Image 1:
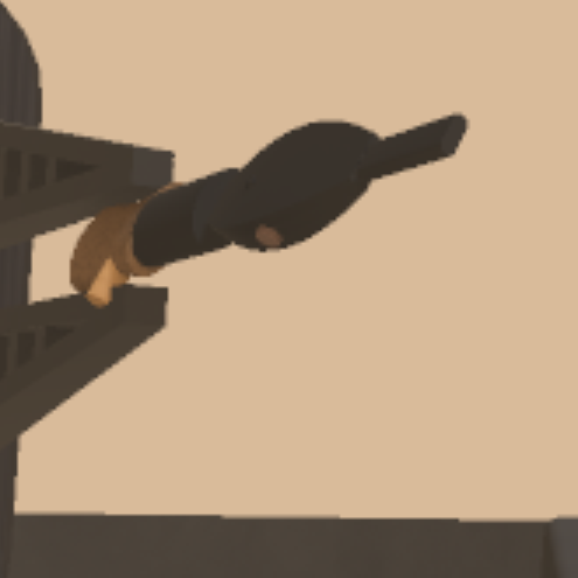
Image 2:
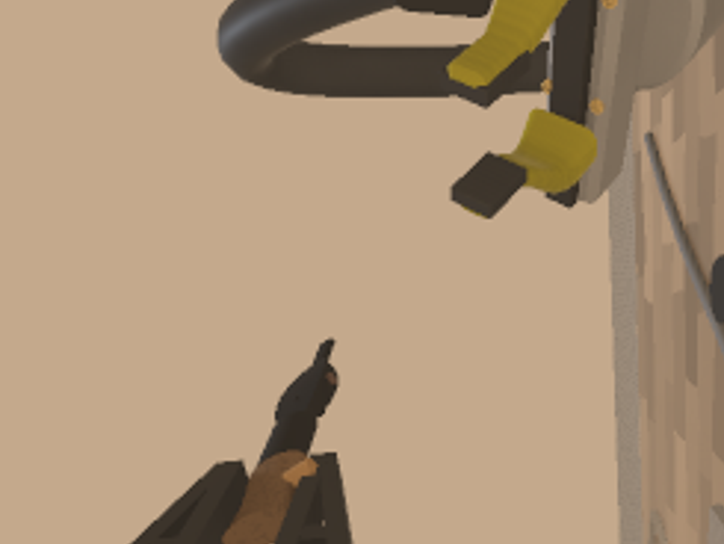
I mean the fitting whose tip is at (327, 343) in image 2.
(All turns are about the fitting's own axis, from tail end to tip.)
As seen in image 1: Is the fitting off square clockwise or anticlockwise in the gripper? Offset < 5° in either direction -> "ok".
clockwise

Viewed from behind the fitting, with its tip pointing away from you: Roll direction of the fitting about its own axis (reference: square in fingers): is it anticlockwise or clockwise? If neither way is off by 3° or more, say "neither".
anticlockwise

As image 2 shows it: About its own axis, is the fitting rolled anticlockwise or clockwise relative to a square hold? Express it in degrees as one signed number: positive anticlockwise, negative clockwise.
29

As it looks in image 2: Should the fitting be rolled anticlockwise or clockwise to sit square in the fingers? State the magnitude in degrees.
29° clockwise
